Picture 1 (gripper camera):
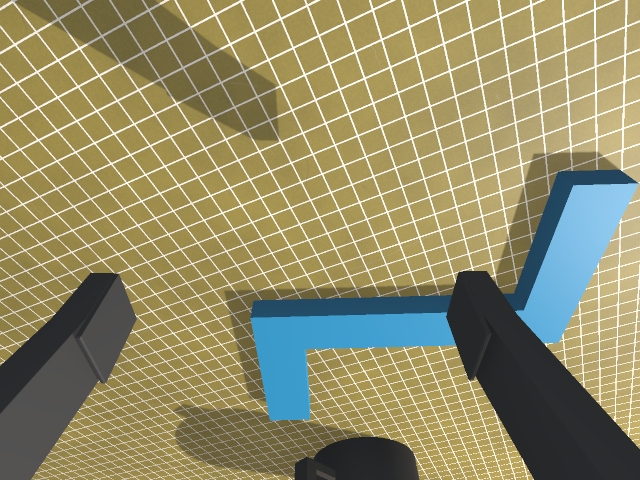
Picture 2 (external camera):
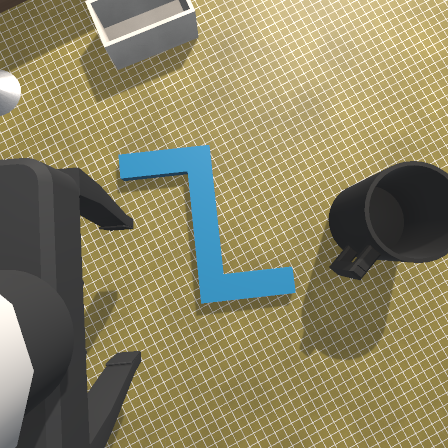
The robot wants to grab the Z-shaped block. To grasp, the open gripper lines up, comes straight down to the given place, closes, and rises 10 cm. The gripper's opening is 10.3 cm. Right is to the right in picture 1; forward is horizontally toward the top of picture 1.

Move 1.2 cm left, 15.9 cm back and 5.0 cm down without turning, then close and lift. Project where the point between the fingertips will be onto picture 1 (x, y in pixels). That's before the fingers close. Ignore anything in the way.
(287, 416)

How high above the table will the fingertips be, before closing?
0.7 cm

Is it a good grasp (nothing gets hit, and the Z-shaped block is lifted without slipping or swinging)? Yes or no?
Yes
